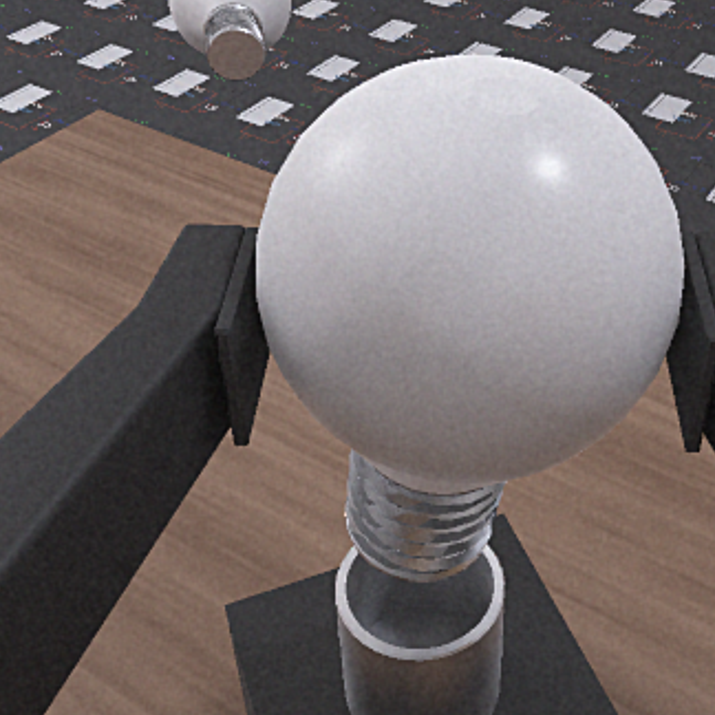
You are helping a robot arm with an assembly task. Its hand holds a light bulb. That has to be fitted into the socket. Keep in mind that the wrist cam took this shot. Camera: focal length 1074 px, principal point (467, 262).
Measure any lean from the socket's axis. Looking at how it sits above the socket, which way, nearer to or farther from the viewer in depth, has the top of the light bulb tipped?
Toward the viewer

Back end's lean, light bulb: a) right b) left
a

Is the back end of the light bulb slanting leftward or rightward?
It slants rightward.
